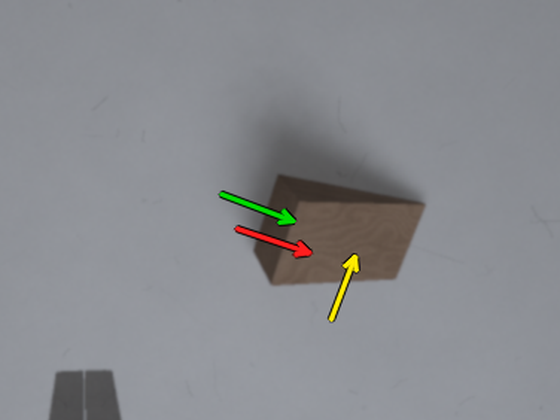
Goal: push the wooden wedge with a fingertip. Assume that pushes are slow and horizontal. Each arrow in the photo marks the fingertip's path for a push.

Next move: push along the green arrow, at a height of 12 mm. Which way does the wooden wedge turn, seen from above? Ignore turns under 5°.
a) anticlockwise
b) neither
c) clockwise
b
